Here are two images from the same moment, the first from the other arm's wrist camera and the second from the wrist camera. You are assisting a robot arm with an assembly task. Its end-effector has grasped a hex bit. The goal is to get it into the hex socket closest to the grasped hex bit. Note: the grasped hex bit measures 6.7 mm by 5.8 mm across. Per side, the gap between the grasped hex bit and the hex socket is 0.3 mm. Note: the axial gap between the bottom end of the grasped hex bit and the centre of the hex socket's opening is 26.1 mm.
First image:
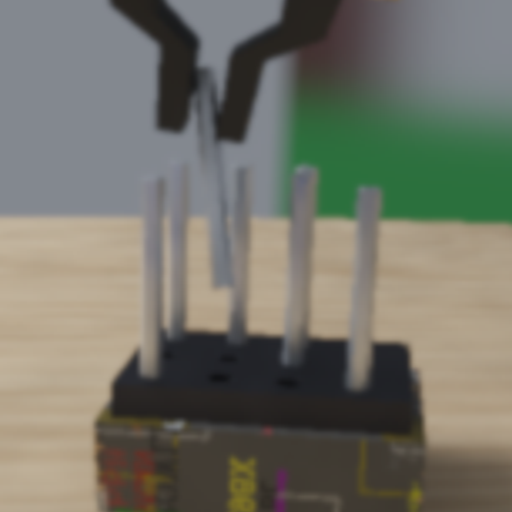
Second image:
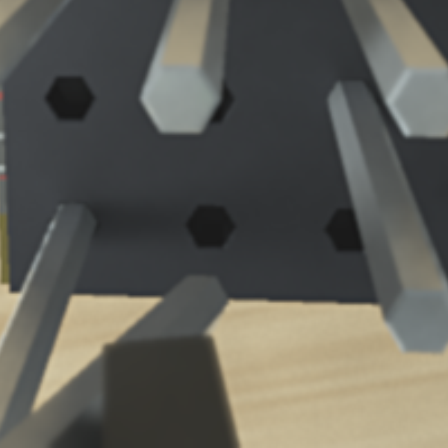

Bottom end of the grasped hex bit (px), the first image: (223, 289)
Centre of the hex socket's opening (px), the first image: (219, 377)
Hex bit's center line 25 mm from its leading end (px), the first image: (215, 203)
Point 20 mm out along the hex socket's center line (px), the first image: (220, 312)
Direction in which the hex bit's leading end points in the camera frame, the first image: [0.10, 0.99, 0.04]
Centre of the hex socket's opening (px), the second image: (210, 227)
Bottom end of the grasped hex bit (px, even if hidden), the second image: (203, 300)
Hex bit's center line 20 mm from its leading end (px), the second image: (162, 343)
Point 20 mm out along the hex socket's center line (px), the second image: (204, 298)
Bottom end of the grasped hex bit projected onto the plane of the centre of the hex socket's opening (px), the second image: (211, 208)
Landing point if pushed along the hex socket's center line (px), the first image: (221, 374)

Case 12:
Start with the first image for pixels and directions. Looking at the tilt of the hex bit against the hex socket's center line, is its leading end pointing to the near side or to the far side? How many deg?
18° to the near side

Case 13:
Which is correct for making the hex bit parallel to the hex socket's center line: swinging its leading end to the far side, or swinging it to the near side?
Far side

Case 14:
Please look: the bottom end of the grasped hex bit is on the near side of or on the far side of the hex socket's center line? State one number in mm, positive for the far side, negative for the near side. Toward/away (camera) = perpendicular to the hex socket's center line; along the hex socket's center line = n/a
3.0

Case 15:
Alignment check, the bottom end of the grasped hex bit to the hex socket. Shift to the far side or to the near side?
Near side

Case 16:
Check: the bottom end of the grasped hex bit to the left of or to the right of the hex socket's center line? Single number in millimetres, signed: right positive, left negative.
0.5

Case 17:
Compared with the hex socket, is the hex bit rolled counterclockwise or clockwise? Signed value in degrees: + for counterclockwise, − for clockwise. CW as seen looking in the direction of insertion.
2

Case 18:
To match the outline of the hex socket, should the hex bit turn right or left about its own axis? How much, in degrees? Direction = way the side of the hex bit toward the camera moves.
2° left

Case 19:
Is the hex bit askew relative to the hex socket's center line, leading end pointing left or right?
Right

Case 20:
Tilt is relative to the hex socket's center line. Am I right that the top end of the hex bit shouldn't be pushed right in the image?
No
